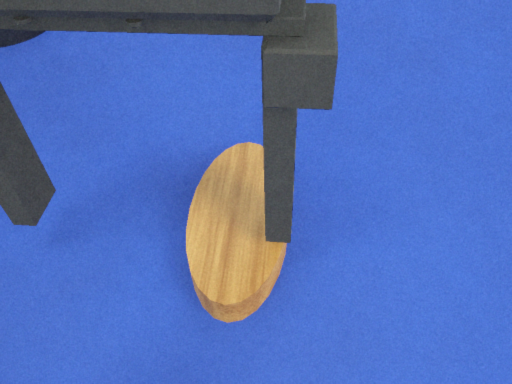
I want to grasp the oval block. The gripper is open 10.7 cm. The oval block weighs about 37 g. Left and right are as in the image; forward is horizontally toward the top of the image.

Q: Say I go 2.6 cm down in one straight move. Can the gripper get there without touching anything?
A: No.
